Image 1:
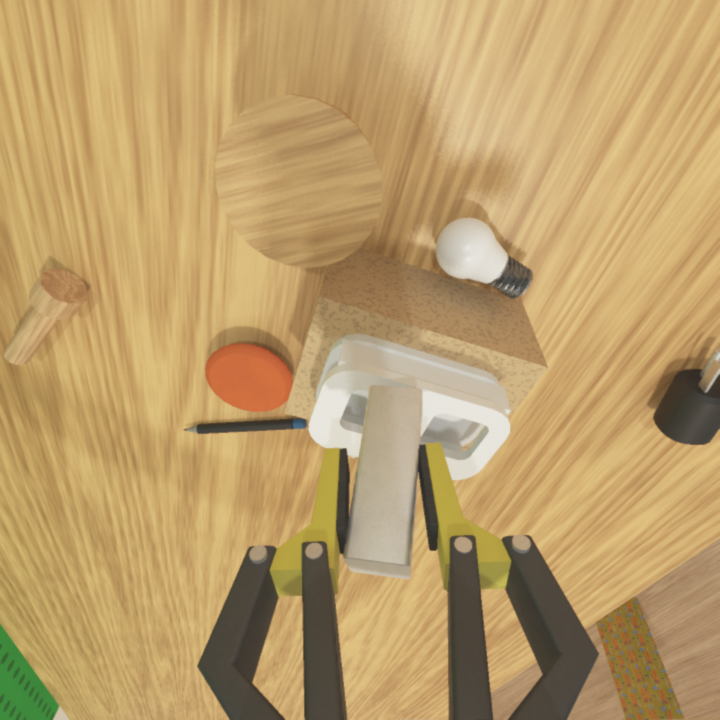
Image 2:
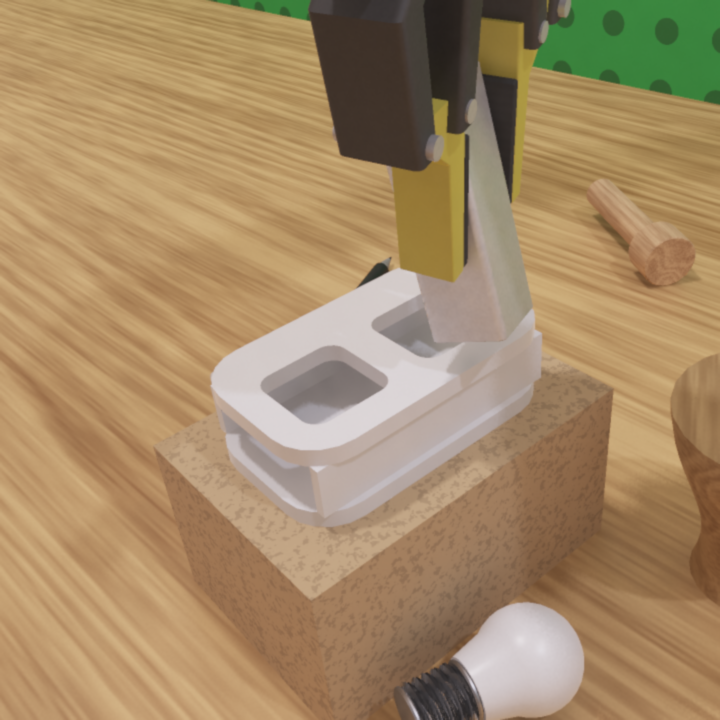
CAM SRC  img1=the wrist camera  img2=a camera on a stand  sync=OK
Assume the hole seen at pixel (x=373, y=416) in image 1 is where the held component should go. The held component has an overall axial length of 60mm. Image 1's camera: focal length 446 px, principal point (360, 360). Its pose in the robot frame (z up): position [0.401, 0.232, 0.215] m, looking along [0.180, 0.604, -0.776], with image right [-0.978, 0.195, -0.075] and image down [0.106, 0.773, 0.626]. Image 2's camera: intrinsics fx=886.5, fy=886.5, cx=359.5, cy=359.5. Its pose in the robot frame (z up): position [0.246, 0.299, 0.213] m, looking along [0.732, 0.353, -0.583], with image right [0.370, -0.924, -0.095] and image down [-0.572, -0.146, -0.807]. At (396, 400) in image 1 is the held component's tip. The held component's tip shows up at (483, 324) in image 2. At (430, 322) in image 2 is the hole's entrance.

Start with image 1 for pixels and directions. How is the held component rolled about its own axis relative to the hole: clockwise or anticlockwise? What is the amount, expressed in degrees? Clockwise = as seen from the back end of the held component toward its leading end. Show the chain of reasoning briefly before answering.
Across its leading end, its midline runs from (371, 398) to (422, 401)
Matched to the hole, that would run from (372, 393) to (420, 406)
So it's rolled about 22° anticlockwise
Answer: anticlockwise, 22°

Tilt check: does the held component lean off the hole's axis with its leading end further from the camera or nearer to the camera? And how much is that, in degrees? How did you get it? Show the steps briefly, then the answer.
If it were straight, the held component would be seen about 44° from end-on
It's seen about 59° from end-on
Its back end leans 59 - 44 = 15° further from the camera, so its leading end points nearer to the camera
Answer: nearer, 15°

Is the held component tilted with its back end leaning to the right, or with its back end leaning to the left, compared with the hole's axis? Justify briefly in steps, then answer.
Leading end at (396, 400)
50 mm back along its center line: (381, 536)
If it were straight, that would be at (394, 518)
The difference has a component of 11.8 px to the left
At about 3.3 px/mm, that's 11.8 / 3.3 = 3.6 mm
Its back end leans asin(3.6 / 50) = 4° that way, so its leading end points to the right
Answer: left

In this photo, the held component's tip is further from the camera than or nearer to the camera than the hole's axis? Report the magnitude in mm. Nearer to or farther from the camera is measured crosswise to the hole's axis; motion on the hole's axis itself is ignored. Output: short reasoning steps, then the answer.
Image 1: leading end at (396, 400), hole at (373, 416)
Image 2: leading end at (483, 324), hole at (430, 322)
Let g be the gap along the axis, d the offset away from image 1's camera, and s the offset to the right in image 1
s ≈ 8.9 mm
In image 1 it looks -6.7 mm out along the axis: 0.72 g + 0.69 d - 0.02 s = -6.7
In image 2 it looks 12.8 mm across the axis (right is positive): -0.86 d - 0.52 s = 12.8
Solving: g = 10.4 mm, d = -20.3 mm
Answer: nearer, 20.3 mm
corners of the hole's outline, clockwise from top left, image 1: (353, 387), (413, 404), (391, 442), (336, 427)
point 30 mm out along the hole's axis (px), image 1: (369, 473)
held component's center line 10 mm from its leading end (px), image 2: (474, 286)
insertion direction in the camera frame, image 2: [0.09, 0.81, 0.58]
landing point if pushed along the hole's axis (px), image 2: (484, 359)
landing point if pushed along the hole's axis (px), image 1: (396, 381)
